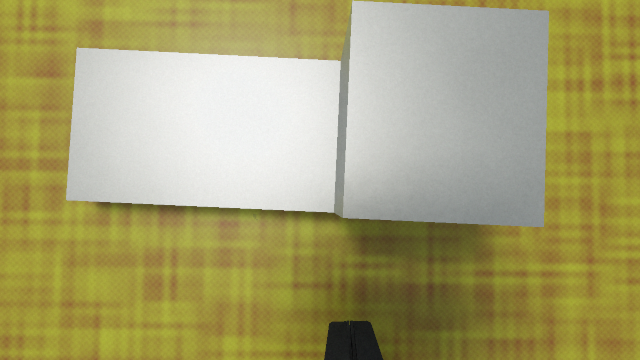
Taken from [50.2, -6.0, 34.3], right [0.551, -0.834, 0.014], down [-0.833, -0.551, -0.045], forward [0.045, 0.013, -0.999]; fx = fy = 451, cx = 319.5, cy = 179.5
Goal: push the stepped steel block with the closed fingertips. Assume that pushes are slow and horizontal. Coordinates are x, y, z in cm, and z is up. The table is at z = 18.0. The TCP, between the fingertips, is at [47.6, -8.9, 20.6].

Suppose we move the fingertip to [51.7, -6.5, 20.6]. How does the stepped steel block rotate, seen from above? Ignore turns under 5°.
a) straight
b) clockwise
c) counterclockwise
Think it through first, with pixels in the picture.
The push goes from [349, 324] to [356, 168].
In the picture, it goes mostly up.
The center of mass is at [337, 133].
The push's line passes right of the center of mass.
Pushing up, right of the center of mass, turns it counterclockwise.
Answer: c
